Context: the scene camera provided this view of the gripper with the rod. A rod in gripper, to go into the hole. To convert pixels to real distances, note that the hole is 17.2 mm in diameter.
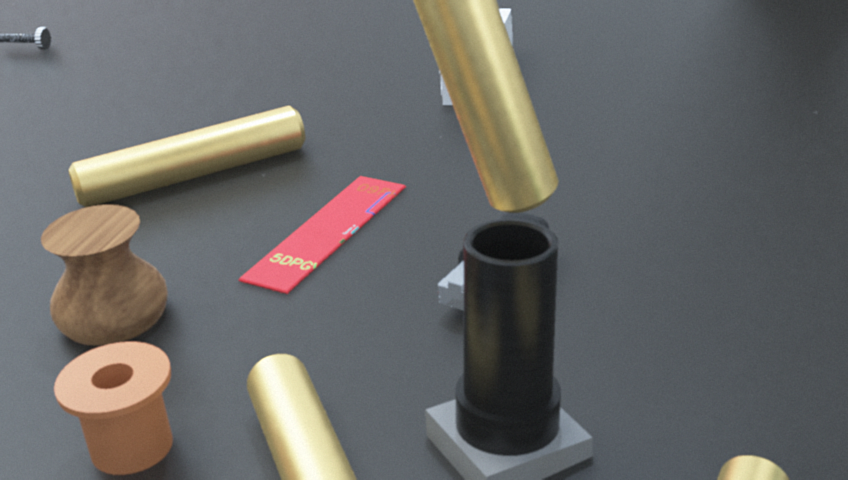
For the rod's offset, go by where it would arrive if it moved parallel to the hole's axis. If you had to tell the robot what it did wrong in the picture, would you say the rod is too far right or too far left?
I'd say it's too far right.
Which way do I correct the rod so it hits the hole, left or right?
left
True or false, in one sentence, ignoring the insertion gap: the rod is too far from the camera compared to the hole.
True, it is too far from the camera.
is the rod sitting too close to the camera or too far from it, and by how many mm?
too far from the camera, 2.7 mm
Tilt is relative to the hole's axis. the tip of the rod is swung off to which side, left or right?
right
